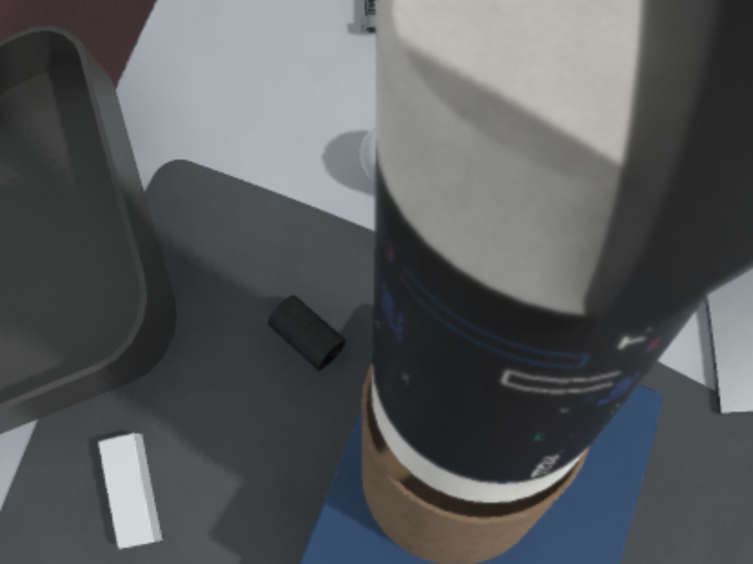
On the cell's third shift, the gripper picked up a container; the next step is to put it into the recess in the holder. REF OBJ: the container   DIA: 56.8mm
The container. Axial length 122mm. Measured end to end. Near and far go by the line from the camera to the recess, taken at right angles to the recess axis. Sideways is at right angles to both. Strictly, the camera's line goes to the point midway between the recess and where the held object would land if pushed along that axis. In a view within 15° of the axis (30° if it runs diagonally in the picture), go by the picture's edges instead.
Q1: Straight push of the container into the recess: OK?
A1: Yes. It's lined up and straight, so slide it straight in.
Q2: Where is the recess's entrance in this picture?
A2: [479, 407]
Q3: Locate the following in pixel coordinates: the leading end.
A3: [484, 394]
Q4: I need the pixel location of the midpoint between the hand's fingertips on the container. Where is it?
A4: [578, 134]
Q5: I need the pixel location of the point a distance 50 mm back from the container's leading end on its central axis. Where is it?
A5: [519, 298]
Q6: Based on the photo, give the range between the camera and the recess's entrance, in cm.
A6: 21.4 cm
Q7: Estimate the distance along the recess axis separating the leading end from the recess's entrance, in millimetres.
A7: 9.0 mm
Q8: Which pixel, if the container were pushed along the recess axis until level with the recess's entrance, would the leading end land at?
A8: [479, 407]
